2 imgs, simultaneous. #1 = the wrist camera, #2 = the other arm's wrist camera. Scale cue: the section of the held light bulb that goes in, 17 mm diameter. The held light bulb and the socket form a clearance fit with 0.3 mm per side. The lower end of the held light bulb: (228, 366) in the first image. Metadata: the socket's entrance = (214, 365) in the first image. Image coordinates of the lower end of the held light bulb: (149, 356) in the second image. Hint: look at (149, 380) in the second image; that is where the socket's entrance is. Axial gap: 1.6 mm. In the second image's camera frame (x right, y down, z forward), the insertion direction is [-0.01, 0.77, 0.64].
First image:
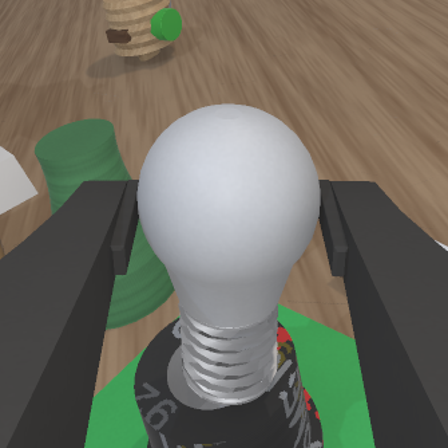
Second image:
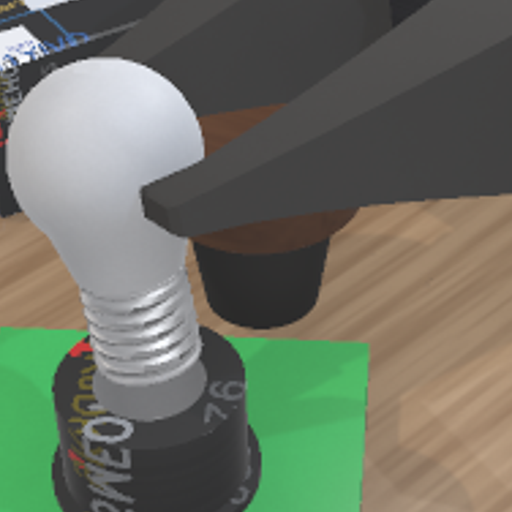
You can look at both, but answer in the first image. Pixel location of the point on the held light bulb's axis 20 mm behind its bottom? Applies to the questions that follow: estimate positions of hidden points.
(228, 274)
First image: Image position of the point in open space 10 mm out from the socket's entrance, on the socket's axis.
(203, 323)
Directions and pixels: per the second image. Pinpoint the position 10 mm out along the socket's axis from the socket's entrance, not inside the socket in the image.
(144, 331)
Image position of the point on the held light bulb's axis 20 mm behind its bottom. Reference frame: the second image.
(125, 246)
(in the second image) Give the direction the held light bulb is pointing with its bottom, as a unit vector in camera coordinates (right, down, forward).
[0.11, 0.84, 0.52]
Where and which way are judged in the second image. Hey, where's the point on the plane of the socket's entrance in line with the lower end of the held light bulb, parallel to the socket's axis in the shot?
(150, 364)
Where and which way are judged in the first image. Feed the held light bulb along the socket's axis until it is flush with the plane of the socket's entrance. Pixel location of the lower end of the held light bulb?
(230, 373)
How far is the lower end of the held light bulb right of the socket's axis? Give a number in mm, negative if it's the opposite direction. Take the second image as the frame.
0.4
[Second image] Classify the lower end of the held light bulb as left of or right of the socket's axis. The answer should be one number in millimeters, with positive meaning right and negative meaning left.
0.4
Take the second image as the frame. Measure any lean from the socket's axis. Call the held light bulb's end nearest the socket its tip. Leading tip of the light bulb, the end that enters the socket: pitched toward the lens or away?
Toward the lens
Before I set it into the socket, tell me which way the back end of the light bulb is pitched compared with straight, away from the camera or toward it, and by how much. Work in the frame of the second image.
Away from the camera by 9.1°
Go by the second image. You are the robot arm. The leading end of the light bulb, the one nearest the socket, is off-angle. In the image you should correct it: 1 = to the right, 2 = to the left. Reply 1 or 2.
2
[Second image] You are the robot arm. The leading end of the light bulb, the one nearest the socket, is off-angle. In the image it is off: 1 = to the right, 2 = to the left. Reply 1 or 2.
1
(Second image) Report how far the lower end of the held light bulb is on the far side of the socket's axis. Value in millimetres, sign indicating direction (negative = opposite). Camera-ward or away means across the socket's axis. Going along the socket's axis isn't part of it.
3.6
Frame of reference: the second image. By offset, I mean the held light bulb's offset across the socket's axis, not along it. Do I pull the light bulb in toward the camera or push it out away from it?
Pull it in toward the camera, 3.6 mm.
